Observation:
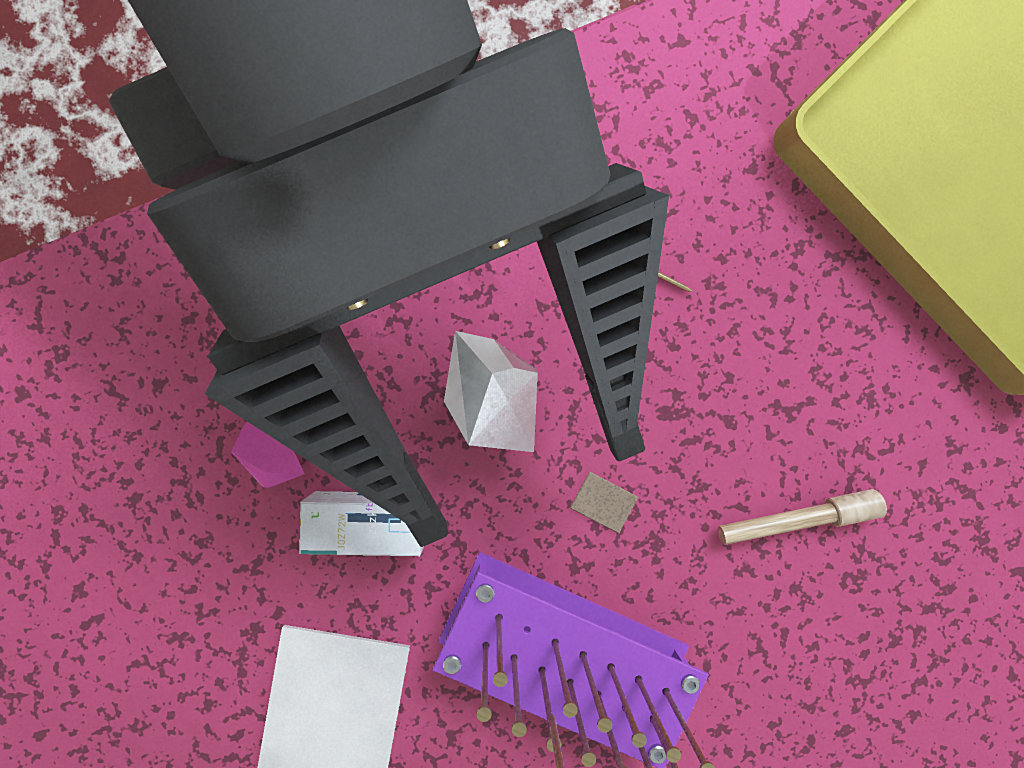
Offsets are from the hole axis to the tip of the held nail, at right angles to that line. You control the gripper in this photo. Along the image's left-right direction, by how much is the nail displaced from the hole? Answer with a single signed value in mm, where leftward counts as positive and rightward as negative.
-3.6 mm

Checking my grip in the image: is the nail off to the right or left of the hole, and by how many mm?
Right, 3.6 mm
